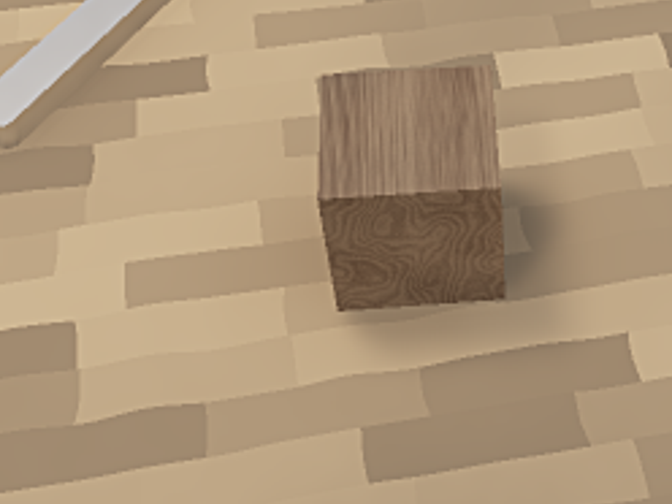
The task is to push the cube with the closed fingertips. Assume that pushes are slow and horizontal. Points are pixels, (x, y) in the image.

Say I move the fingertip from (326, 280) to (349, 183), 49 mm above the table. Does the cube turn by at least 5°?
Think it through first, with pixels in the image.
In the image, it goes mostly up.
The center of mass is at (414, 187). Projected to the push's height, it's at (410, 146).
The push's line passes left of the center of mass.
Pushing up, left of the center of mass, turns it clockwise.
Answer: Yes
